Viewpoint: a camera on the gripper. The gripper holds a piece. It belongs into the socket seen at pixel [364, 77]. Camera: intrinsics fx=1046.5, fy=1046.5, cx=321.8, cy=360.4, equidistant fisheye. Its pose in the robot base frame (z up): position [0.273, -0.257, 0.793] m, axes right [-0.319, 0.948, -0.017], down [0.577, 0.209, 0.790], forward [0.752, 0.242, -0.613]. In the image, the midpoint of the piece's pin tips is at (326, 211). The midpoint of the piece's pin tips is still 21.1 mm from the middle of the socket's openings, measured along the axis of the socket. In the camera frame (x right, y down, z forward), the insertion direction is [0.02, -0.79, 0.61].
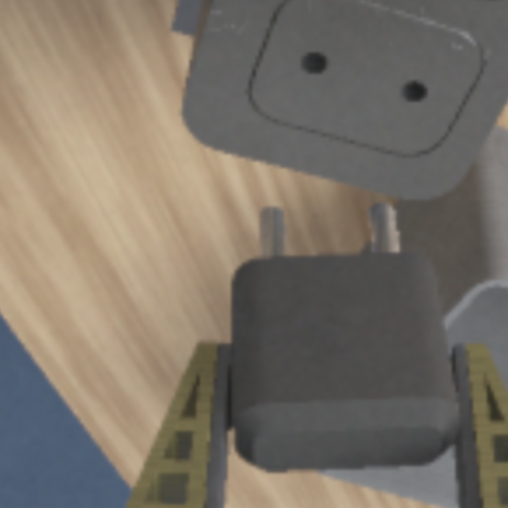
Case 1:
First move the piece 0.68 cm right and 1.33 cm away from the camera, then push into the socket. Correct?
No. That move goes the wrong way. Swing the piece's back end 4.4° left and 2.2° away from the camera, pivoting on its tip. Twist it 18.2° clockwise, as seen from its back end. Shift the piece 0.68 cm right and 1.33 cm towards the camera. Then slide it straight in.
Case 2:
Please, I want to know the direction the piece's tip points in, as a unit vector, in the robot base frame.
[0.06, -0.06, -1.00]
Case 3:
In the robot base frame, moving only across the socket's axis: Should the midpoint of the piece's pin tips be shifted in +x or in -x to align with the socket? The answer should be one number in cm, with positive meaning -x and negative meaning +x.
+1.48
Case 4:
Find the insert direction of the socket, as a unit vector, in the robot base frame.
[0.00, 0.00, -1.00]
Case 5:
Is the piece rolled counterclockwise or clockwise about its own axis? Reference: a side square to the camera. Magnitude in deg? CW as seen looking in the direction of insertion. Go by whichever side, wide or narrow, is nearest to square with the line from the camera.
Clockwise, 4.4°
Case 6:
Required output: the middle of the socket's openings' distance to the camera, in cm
19.0 cm
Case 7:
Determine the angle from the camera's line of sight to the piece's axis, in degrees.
41.8°
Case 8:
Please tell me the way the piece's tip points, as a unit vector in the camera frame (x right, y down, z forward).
[-0.06, -0.76, 0.64]
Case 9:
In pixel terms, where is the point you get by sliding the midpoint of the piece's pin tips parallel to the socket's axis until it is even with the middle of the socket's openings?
(327, 133)
